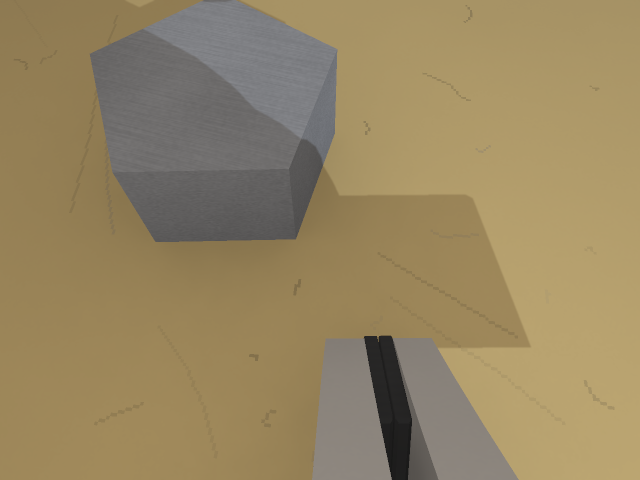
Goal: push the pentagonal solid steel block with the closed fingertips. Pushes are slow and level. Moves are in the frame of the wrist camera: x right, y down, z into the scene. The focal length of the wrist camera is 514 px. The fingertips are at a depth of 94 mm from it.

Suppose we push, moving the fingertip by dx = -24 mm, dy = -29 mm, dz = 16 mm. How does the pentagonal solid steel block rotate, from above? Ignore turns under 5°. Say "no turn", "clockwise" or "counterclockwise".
no turn
